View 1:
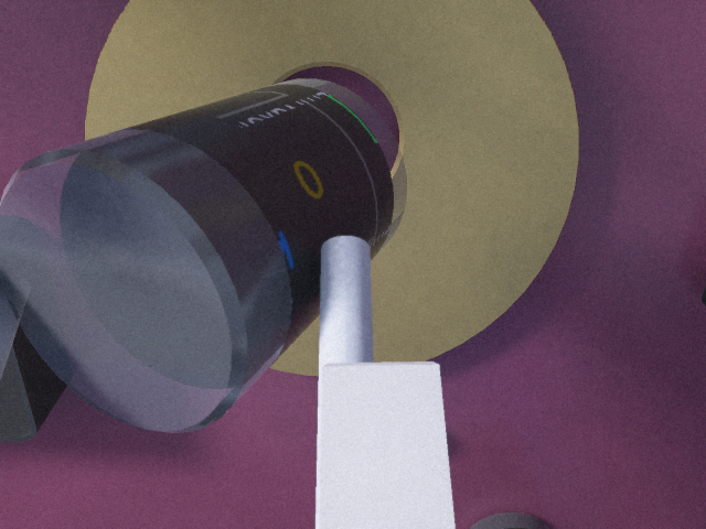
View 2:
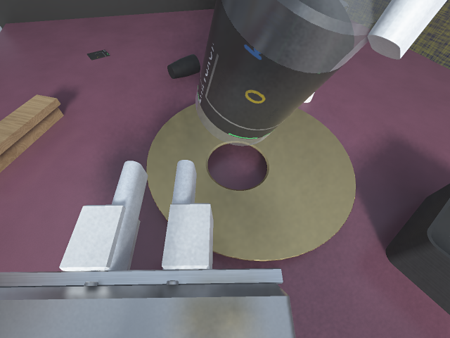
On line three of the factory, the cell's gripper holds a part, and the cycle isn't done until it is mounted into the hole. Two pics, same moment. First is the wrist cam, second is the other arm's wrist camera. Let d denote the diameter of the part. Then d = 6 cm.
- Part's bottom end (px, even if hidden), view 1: [318, 176]
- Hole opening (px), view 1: [327, 141]
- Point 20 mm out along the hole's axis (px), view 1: [326, 155]
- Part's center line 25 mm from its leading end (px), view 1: [277, 202]
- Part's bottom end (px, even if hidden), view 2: [236, 108]
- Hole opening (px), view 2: [237, 163]
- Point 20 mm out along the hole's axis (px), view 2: [239, 150]
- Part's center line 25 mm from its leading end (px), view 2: [249, 85]
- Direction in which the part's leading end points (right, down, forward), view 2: [-0.26, 0.28, 0.92]
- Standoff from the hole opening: 72 mm
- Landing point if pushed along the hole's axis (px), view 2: [230, 168]
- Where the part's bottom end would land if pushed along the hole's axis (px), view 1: [326, 117]

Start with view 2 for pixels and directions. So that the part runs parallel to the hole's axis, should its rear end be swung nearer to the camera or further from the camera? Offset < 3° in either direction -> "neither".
Further

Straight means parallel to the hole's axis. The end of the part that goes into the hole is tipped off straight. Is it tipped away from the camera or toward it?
away

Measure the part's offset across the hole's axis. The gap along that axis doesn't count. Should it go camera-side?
No.

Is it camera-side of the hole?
Yes.

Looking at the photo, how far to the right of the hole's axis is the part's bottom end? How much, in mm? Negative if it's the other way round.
-7

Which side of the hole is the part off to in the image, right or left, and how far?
Left, 7 mm

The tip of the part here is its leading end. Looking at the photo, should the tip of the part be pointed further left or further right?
It should be pointed further right.

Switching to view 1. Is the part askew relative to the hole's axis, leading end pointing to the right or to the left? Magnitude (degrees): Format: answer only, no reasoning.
24° right

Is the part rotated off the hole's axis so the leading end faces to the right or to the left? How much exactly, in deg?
24° right
